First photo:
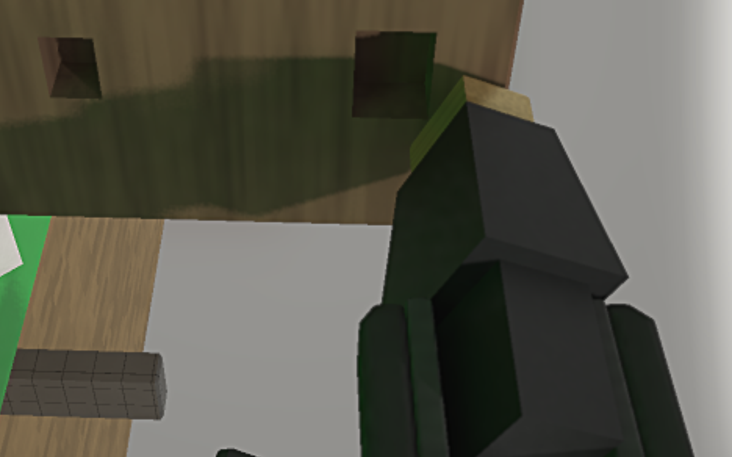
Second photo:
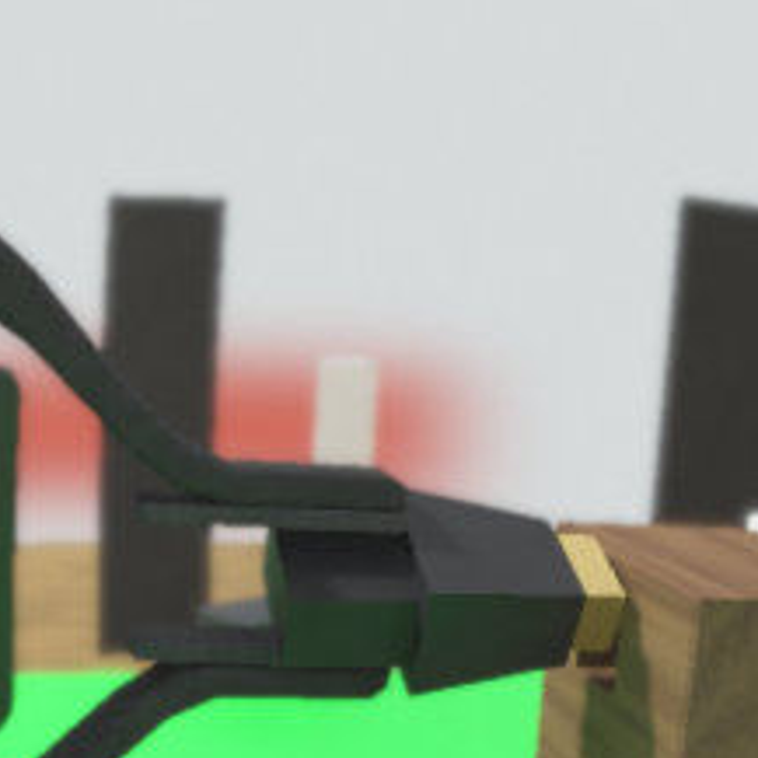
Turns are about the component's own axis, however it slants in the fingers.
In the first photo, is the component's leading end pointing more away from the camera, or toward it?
Away
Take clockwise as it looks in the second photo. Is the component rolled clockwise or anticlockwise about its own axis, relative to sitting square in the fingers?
Clockwise
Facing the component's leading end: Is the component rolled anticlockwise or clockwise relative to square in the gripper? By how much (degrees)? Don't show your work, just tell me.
Anticlockwise, 23°
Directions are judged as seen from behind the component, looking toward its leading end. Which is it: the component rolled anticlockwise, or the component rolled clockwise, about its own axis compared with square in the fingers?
Clockwise
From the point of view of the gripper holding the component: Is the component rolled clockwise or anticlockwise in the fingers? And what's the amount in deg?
Clockwise, 23°
